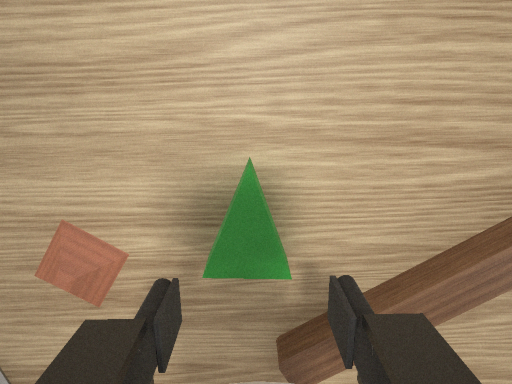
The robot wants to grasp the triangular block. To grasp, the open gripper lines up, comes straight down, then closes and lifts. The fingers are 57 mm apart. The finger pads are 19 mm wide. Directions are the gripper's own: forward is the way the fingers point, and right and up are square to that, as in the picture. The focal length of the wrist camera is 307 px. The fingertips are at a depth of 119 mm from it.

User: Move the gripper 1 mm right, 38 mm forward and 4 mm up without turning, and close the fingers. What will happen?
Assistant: A finger catches its edge, and pushes it aside.

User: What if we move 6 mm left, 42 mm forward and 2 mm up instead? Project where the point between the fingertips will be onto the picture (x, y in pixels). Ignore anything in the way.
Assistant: (241, 247)

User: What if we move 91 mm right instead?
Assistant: (487, 293)

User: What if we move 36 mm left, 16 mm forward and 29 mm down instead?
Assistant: (176, 335)
